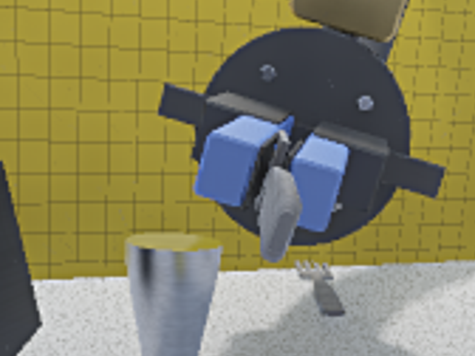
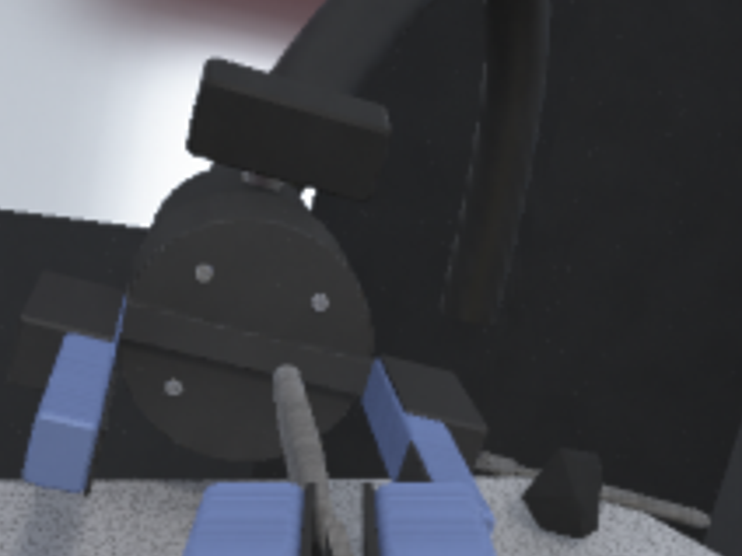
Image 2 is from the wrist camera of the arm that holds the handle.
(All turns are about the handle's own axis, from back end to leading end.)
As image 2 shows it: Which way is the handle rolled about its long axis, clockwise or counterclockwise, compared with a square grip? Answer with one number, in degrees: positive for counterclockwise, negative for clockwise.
4
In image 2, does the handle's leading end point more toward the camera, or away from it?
Away
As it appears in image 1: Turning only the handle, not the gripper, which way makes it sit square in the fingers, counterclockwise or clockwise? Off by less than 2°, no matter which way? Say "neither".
Counterclockwise
